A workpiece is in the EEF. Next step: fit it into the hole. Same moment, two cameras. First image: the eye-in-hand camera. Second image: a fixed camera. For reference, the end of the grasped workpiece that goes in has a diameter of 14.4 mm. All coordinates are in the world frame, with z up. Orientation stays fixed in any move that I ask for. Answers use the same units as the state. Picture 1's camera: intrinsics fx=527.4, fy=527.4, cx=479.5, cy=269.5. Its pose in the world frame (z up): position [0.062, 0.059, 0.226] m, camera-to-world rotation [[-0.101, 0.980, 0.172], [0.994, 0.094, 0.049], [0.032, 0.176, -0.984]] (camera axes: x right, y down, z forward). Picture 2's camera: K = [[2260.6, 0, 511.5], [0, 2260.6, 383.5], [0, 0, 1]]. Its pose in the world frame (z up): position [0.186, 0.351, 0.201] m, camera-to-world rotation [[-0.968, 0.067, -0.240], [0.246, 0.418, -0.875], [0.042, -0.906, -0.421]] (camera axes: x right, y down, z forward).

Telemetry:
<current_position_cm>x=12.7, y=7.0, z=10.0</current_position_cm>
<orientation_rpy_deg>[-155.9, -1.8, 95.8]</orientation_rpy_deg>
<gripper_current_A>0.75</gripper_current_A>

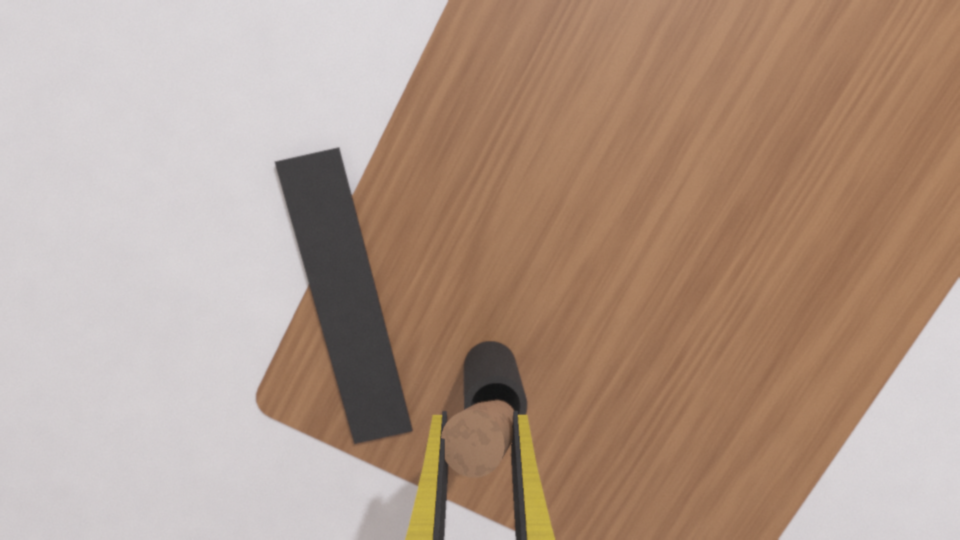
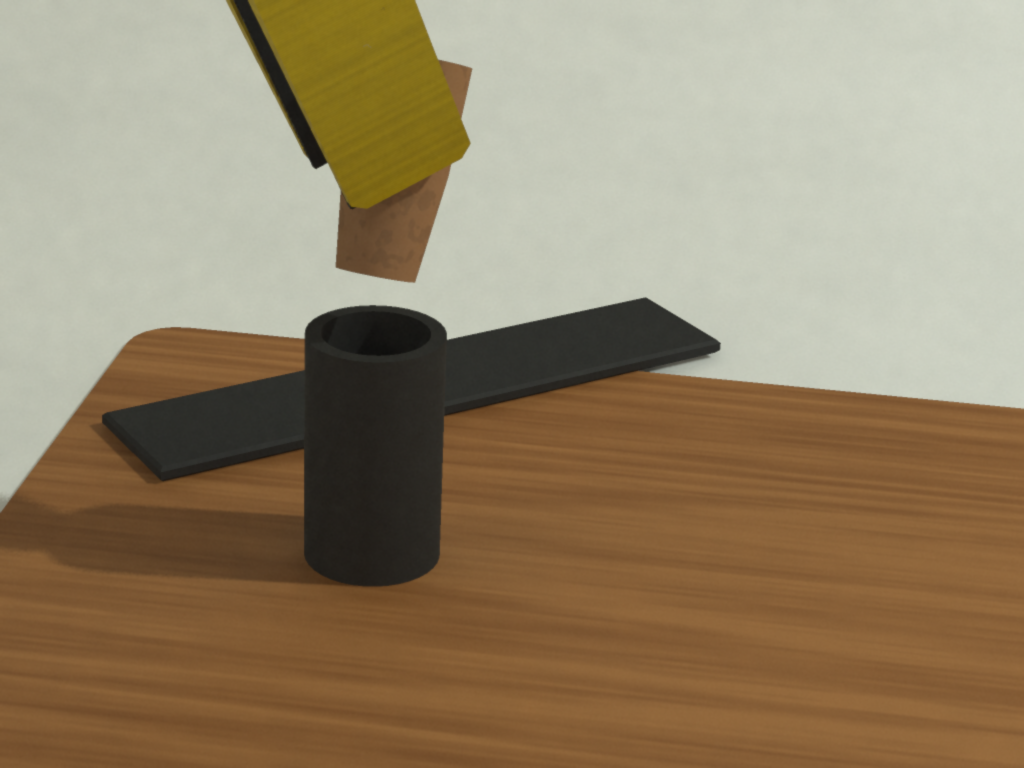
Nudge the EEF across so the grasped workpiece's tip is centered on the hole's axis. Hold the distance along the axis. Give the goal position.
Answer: x=12.7, y=7.0, z=10.0
